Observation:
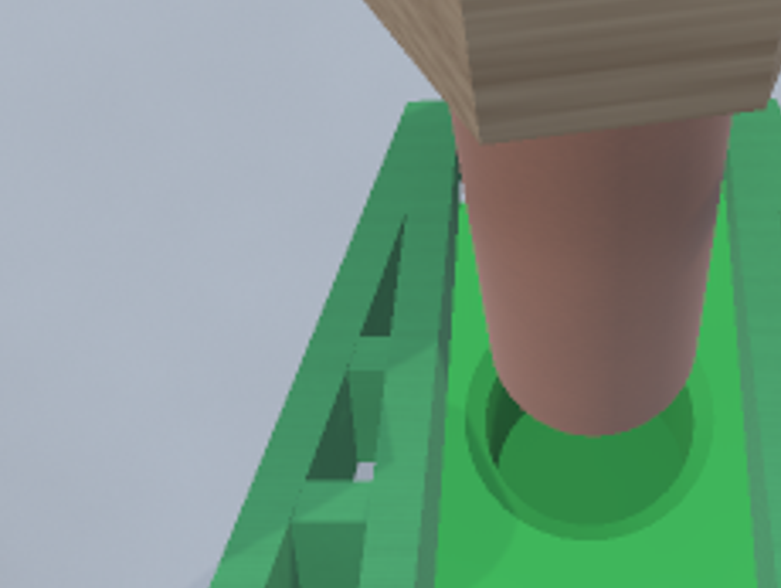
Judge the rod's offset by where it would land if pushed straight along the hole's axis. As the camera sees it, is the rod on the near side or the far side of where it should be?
the far side
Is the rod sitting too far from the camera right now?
Yes
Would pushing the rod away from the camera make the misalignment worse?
Yes
